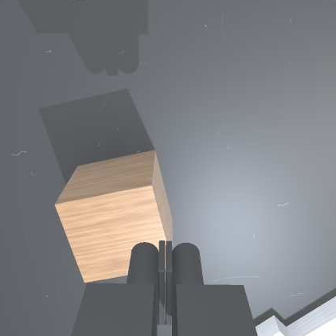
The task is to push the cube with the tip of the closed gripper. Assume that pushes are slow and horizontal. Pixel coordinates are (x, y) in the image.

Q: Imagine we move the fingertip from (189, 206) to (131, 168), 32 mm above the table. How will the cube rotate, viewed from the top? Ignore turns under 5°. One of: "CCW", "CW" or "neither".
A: CCW
